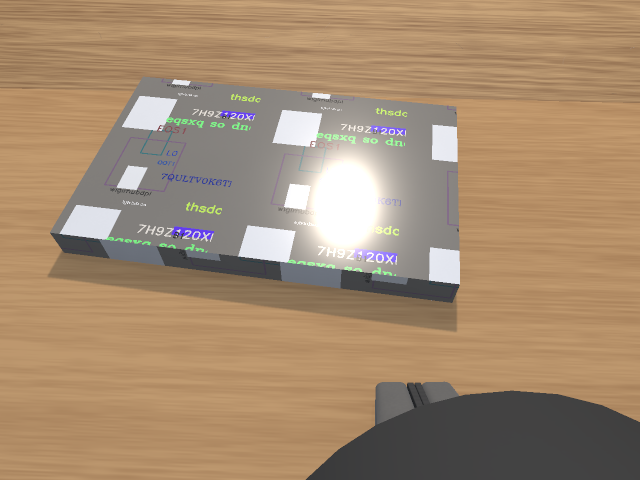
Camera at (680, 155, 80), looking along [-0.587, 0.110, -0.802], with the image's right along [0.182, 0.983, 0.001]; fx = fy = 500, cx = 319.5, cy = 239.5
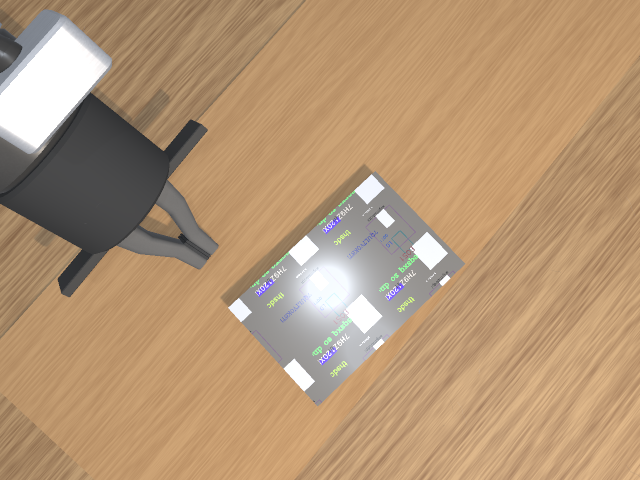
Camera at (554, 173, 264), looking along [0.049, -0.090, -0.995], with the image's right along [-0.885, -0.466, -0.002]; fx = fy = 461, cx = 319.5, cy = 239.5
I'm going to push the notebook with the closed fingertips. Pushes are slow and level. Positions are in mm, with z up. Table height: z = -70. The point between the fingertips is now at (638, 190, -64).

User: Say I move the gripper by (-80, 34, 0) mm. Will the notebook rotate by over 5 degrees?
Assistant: Yes.

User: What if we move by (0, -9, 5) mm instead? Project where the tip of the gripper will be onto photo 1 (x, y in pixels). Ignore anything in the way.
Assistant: (385, 404)
